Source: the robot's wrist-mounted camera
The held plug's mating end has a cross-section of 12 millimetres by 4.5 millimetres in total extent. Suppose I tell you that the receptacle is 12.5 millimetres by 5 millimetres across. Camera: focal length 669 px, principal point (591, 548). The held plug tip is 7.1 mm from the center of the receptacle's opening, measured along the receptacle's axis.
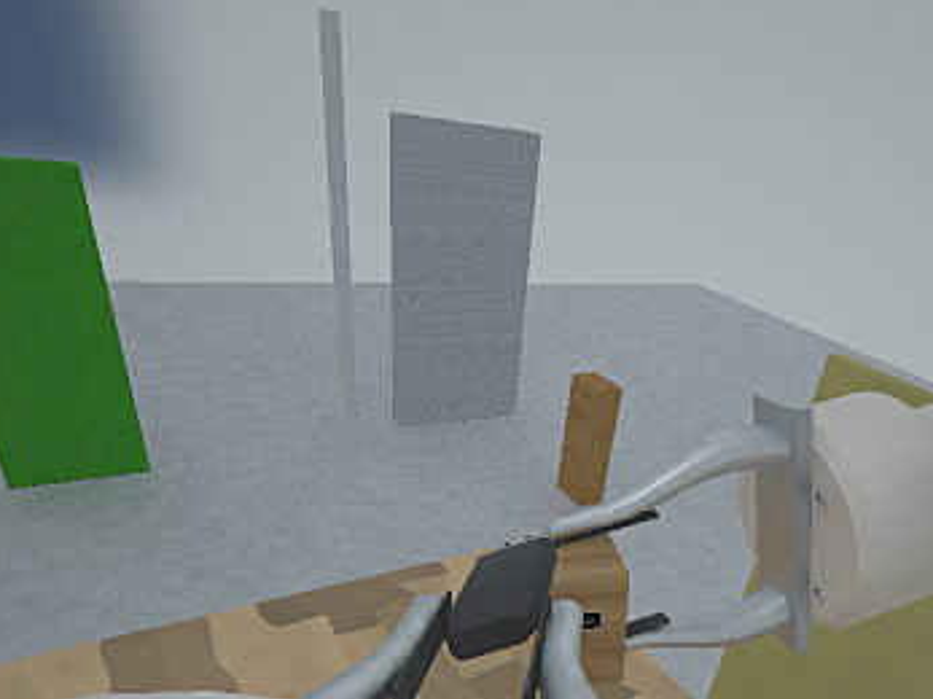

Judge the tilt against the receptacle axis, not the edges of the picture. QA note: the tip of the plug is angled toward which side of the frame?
Right
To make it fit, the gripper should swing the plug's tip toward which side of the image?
Left
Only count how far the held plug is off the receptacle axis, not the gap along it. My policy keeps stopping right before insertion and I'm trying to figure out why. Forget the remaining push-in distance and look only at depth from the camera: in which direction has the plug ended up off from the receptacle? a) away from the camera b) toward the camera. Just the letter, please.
b
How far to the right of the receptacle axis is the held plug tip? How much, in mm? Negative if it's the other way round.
-7
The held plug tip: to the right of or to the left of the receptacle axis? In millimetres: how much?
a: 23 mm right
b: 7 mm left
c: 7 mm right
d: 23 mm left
b
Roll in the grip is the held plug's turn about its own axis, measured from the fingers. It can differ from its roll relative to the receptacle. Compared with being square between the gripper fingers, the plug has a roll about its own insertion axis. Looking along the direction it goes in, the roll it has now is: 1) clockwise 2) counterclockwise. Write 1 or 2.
2
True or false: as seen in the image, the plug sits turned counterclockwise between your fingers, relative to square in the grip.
True
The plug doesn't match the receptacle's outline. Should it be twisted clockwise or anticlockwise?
clockwise
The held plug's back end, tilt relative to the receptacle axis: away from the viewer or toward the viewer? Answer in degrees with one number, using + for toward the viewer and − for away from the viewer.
6.9
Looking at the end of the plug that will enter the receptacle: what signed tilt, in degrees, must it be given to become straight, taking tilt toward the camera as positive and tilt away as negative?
6.9°
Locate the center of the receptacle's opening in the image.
(578, 621)
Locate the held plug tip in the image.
(524, 541)
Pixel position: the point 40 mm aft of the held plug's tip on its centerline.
(495, 616)
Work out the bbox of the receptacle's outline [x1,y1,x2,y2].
[555, 612, 600, 631]
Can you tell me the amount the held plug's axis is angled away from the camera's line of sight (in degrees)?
21.9°
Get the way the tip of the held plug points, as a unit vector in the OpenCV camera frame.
[0.04, -0.36, 0.93]
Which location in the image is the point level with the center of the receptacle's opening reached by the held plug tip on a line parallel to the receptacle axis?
(521, 529)
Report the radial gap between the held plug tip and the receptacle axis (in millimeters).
32 mm
